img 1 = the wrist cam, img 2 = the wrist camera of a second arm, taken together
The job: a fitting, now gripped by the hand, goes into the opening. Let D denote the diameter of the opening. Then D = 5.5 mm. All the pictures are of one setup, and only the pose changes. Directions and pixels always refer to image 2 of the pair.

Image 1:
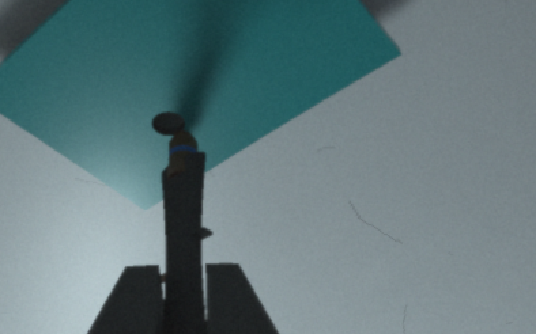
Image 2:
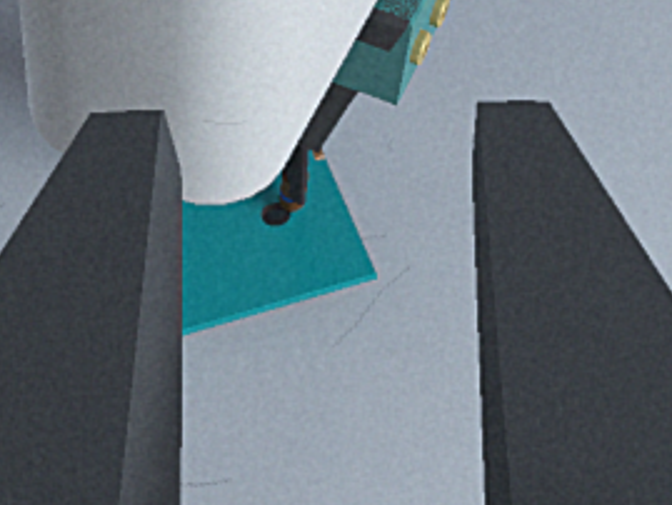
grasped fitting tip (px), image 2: [291, 205]

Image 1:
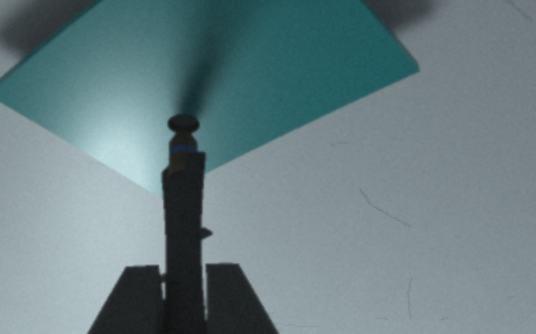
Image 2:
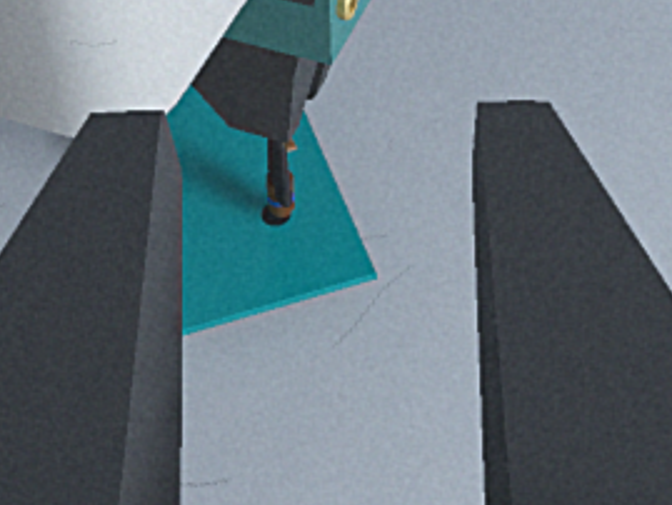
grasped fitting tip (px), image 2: [282, 211]

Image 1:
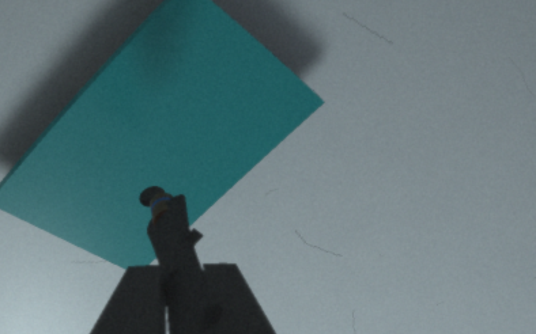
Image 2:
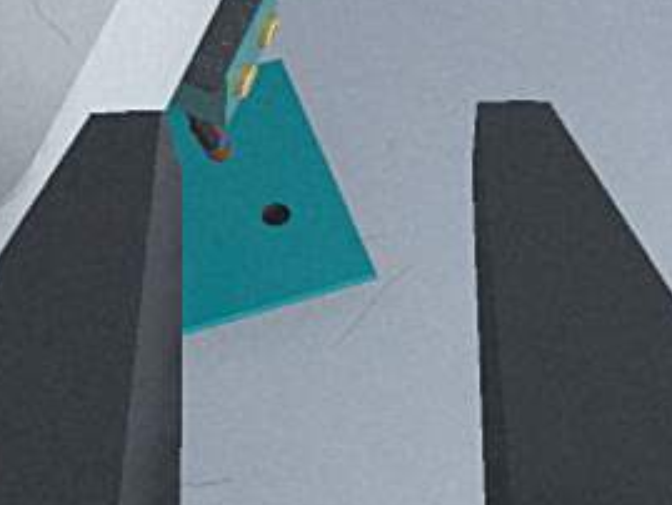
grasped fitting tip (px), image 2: [222, 155]

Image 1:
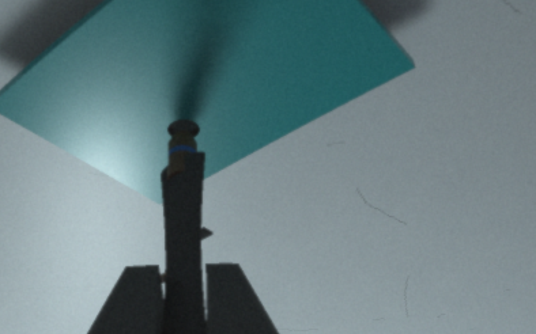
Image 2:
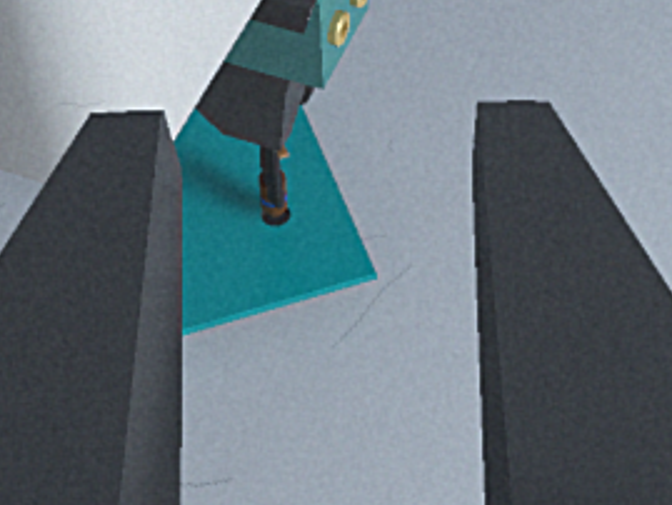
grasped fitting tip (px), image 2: [274, 210]

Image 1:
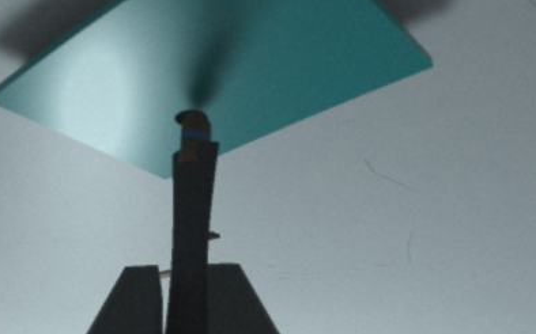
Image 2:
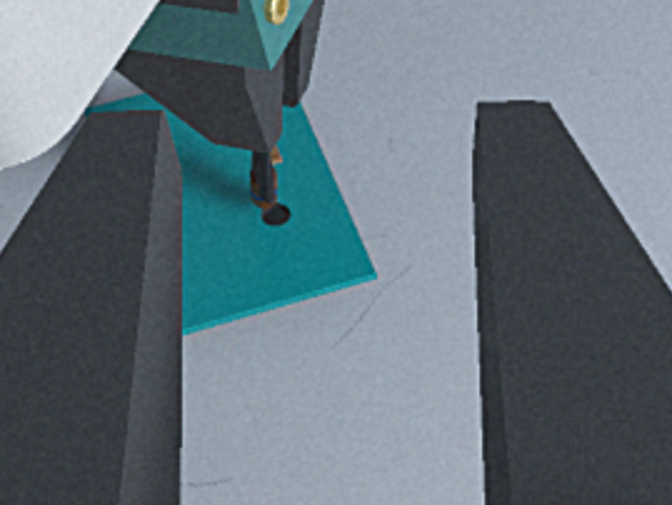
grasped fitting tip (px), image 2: [264, 202]

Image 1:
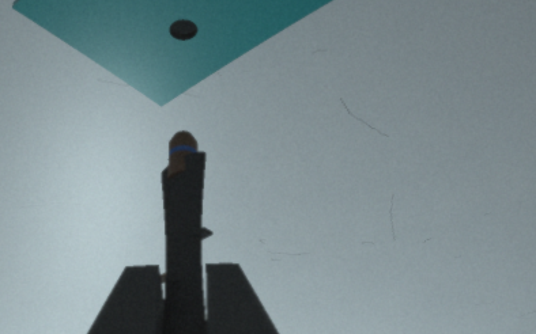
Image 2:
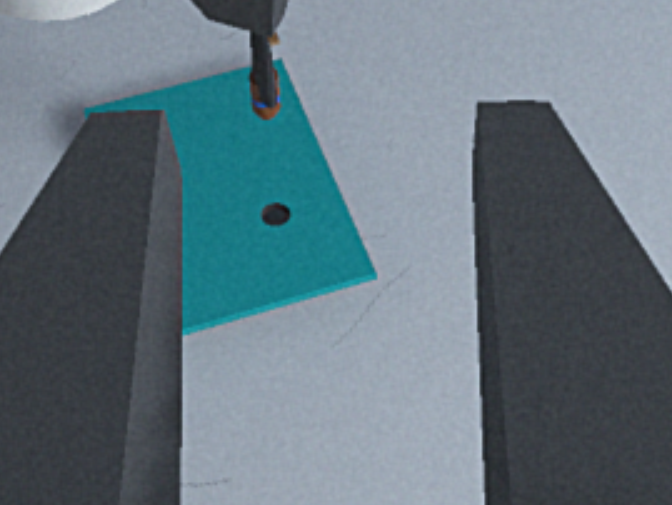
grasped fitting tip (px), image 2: [266, 113]
